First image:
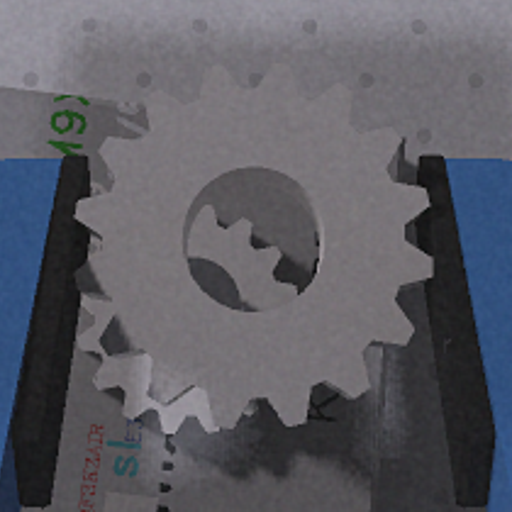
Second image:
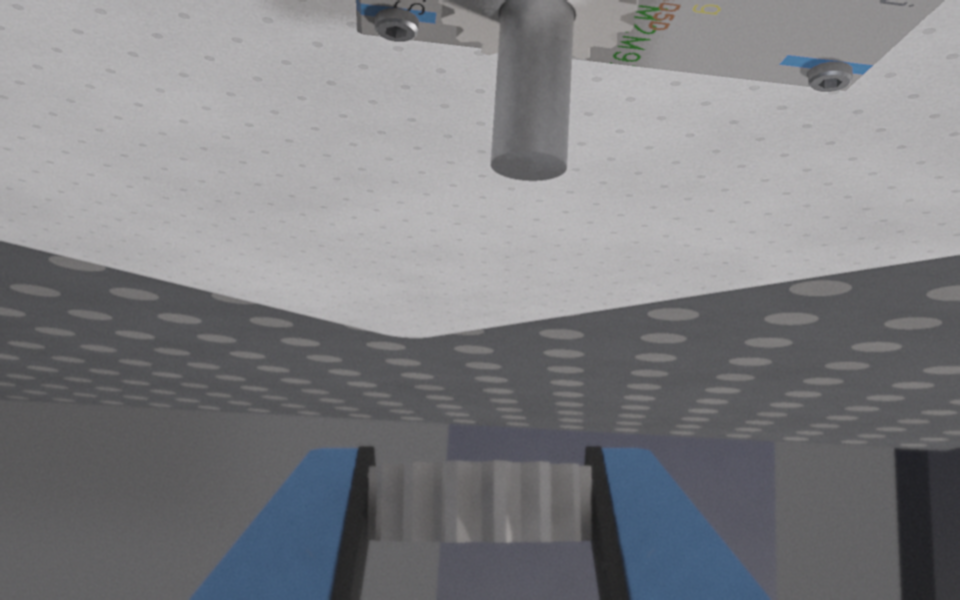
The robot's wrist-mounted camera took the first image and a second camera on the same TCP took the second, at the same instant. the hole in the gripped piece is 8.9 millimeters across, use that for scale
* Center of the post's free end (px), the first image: (193, 305)
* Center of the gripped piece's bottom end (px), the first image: (253, 250)
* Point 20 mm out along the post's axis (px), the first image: (200, 290)
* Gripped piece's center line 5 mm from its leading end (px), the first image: (253, 242)
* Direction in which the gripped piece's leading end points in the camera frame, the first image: [0.00, 0.32, 0.95]
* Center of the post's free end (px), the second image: (528, 166)
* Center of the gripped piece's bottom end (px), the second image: (480, 467)
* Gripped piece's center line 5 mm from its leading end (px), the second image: (480, 518)
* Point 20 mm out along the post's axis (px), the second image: (518, 347)
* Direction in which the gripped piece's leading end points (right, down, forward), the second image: [0.00, -0.97, 0.24]
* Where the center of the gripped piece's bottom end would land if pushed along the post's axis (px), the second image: (499, 171)
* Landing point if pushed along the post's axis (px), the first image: (229, 284)
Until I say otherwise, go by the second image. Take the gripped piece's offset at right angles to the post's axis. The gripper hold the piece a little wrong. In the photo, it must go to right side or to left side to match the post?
Right side
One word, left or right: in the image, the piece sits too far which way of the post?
left
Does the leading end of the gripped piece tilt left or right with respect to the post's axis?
Left
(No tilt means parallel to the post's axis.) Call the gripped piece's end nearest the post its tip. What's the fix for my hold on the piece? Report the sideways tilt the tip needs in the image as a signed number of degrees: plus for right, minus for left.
4°
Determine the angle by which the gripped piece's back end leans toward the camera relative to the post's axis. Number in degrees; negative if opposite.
0
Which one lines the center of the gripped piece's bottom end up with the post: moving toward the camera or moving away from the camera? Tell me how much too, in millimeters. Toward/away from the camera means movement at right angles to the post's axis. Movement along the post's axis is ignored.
Toward, 1.8 mm
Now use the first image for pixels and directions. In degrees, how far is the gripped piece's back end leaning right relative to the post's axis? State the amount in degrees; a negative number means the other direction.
-4
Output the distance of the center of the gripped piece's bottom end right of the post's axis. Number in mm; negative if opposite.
3.2
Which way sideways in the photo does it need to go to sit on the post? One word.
left
